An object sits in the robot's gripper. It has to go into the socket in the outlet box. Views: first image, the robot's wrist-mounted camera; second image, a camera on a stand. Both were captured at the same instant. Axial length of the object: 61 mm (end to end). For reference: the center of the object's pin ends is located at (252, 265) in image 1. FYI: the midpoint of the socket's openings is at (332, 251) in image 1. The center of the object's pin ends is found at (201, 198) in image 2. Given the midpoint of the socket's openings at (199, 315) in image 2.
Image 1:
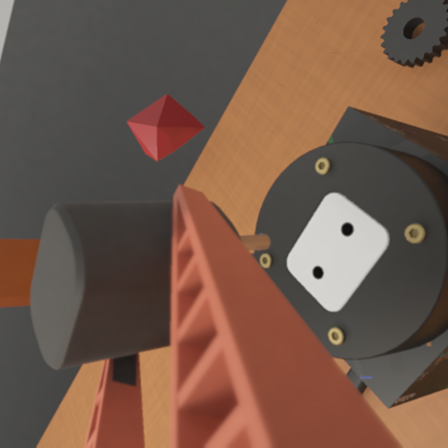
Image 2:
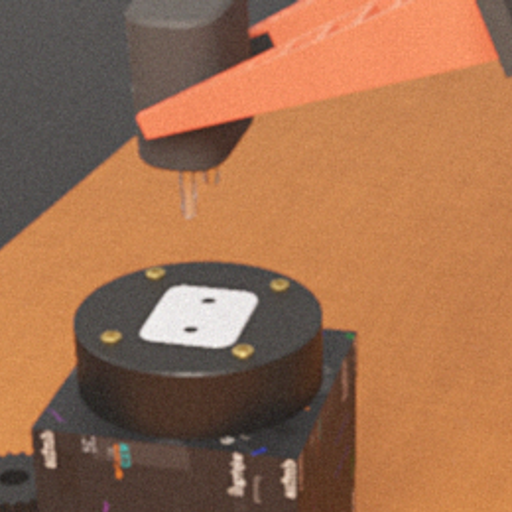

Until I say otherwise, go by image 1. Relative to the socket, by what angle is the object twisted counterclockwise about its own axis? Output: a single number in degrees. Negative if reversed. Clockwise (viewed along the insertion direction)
-3
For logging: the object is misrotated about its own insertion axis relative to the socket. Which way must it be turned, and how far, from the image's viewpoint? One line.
counterclockwise 3 degrees
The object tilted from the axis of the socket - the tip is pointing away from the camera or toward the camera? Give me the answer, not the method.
toward
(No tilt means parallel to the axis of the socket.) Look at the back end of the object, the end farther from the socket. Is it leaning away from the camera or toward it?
Away
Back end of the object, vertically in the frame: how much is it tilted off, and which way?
4°, down
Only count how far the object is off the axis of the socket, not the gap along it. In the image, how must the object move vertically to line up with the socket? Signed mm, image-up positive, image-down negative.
+4 mm
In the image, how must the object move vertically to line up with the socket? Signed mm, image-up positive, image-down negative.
+4 mm
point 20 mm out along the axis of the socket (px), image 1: (293, 251)
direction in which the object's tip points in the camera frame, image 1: [0.86, -0.04, 0.51]
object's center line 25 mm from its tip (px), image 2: (195, 117)
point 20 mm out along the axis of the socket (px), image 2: (197, 253)
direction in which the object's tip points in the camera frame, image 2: [0.06, 0.79, 0.60]
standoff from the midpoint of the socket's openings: 39 mm
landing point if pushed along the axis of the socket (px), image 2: (205, 321)
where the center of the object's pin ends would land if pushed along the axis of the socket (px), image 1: (332, 264)
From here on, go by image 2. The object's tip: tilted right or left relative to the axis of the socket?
right
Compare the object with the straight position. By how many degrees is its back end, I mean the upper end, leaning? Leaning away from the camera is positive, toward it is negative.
-5°
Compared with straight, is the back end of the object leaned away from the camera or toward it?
Toward the camera
